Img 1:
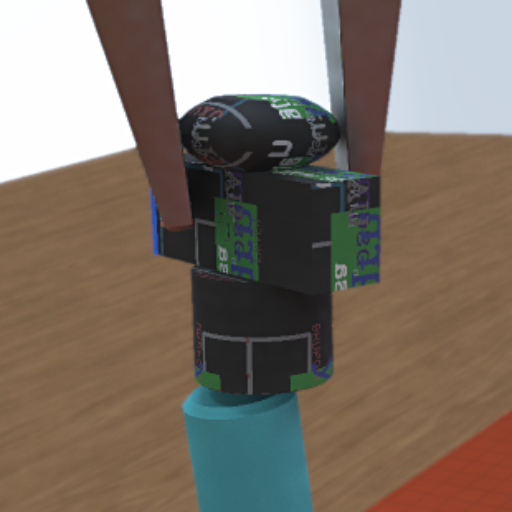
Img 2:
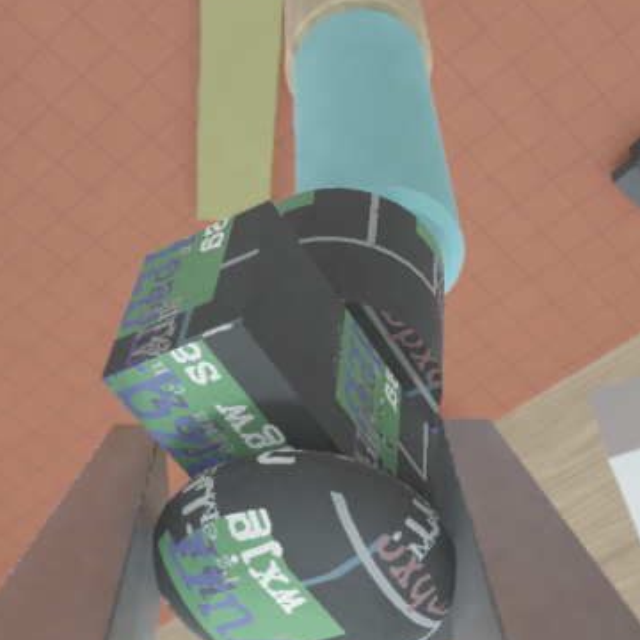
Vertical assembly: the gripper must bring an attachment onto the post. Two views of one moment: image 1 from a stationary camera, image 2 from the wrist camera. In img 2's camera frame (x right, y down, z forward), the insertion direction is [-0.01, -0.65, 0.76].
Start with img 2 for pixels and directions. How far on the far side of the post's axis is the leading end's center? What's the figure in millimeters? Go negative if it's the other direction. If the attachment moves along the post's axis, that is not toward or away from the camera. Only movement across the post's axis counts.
-0.8

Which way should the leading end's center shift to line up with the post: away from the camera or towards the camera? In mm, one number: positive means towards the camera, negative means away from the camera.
-0.8

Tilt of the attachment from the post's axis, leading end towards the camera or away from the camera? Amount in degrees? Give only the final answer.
1 deg towards

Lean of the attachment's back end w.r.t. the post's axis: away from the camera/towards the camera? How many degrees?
1 deg away

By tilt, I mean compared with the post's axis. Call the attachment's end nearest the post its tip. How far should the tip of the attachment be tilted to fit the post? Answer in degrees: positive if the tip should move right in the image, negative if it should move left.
-7°

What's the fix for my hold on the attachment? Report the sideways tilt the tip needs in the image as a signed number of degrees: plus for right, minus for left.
-7°

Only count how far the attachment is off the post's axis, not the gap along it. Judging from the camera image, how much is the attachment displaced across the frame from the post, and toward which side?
6.0 mm toward the left

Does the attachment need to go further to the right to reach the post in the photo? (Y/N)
Y
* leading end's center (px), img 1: (264, 375)
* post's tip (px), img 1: (238, 389)
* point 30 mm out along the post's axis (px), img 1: (218, 259)
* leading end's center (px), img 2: (341, 273)
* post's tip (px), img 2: (381, 264)
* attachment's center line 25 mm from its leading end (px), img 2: (326, 390)
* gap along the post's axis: 2.4 mm
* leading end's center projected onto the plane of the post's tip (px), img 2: (340, 264)
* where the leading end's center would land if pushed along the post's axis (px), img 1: (266, 385)

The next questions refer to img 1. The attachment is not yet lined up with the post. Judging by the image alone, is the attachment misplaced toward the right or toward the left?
Toward the right

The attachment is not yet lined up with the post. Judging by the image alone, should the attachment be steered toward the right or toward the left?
Toward the left
